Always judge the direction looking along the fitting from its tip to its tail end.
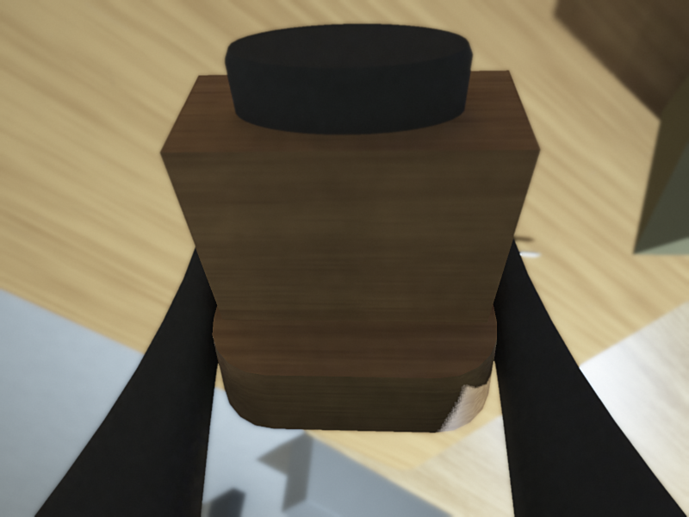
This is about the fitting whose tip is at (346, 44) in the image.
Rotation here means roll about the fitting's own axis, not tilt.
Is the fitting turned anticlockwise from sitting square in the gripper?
no
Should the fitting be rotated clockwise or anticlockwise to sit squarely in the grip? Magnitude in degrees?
2° anticlockwise
